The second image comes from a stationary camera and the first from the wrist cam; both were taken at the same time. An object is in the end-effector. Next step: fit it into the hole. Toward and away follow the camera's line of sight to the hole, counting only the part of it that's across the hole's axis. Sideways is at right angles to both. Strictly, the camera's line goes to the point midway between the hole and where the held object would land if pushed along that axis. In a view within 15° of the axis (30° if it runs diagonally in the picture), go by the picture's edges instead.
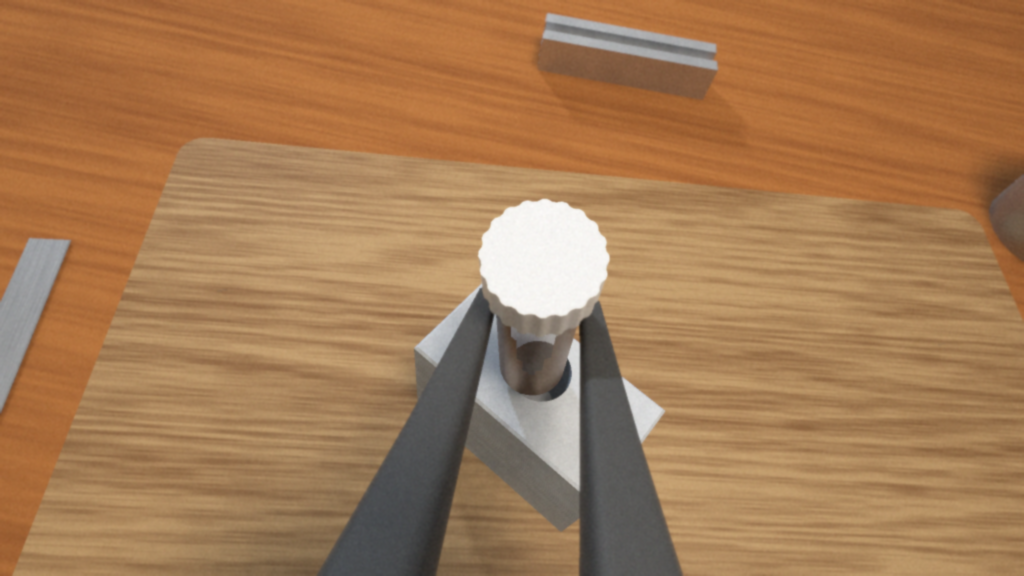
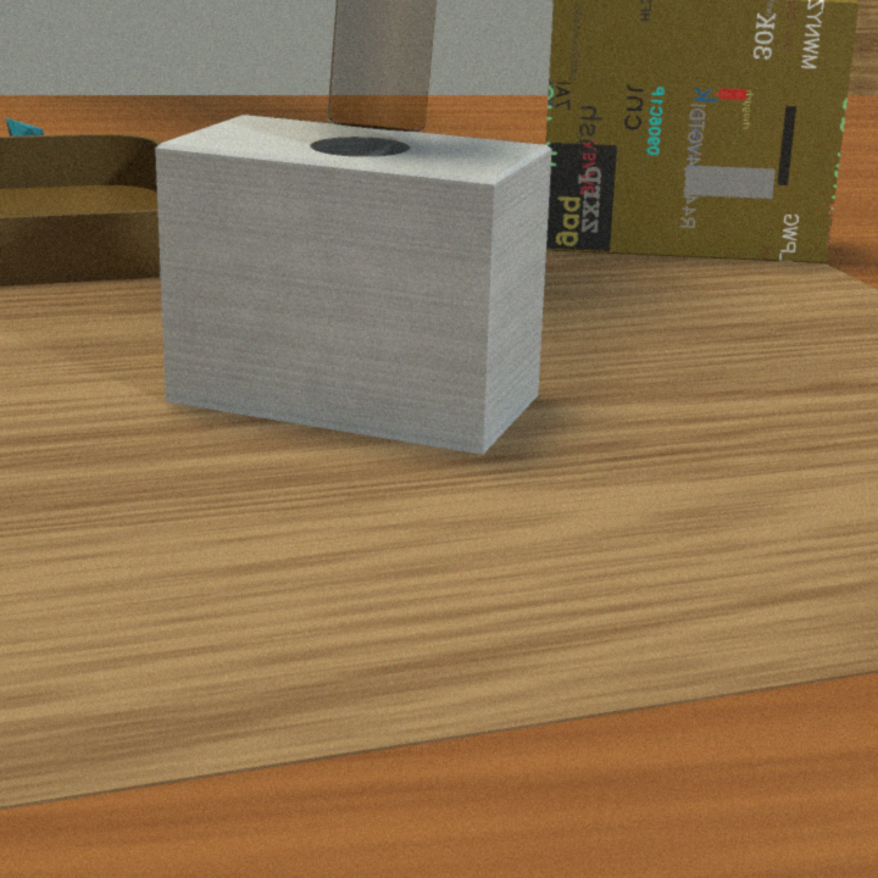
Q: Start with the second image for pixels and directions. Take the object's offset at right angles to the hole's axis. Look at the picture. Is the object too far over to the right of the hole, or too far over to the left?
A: right
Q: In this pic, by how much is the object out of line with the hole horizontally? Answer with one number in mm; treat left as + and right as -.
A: -3.6 mm
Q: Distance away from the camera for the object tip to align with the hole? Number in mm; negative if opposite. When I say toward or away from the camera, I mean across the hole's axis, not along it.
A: -0.6
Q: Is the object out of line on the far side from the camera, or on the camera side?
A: On the far side from the camera, 0.6 mm.
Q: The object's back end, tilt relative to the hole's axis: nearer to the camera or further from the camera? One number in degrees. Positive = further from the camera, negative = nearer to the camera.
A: 8.4
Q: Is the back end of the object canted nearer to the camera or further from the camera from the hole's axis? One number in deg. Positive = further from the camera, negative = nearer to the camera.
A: 8.4
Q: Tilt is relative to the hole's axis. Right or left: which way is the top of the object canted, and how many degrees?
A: Right, 4.1 degrees
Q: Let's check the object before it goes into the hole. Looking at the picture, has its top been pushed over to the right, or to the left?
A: Right
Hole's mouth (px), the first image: x=540, y=370
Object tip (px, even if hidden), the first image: x=531, y=364
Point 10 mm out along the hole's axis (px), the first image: x=544, y=359
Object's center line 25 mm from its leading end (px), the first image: x=534, y=343
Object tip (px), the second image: x=375, y=127
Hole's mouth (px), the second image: x=360, y=146
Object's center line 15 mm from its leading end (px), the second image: x=381, y=61
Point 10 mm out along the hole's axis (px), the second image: x=360, y=103
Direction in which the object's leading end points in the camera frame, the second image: [-0.09, 0.97, 0.23]
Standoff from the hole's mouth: 4.4 mm
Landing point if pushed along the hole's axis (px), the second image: x=375, y=146
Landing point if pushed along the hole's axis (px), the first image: x=530, y=368
